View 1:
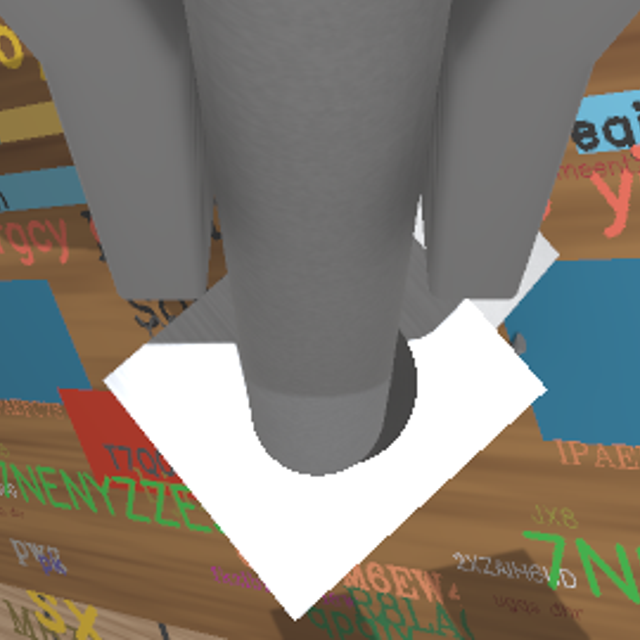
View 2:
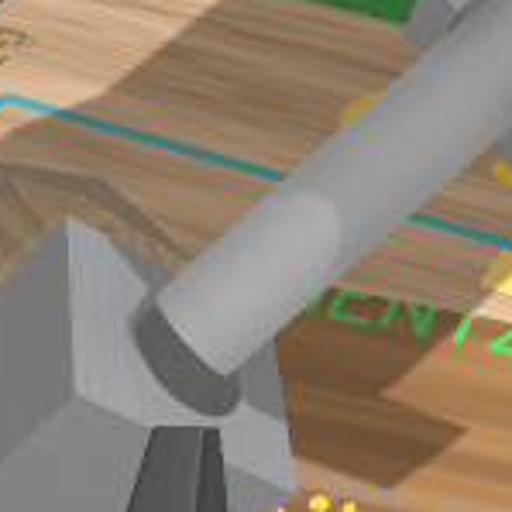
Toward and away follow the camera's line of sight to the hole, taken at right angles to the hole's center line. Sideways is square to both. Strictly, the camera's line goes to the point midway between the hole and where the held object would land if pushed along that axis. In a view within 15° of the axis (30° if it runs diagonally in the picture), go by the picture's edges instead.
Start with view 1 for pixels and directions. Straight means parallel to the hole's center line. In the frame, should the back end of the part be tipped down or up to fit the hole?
down
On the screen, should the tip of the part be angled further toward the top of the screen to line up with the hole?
Yes
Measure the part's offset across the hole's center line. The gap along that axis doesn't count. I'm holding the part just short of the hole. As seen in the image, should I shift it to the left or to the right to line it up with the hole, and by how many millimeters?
To the right, 2.3 mm
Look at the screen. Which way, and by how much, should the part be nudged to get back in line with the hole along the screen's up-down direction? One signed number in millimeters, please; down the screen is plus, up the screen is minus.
-2.4 mm
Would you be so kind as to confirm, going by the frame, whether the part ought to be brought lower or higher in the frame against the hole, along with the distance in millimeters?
Higher, 2.4 mm
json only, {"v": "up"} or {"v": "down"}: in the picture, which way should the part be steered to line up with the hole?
{"v": "up"}
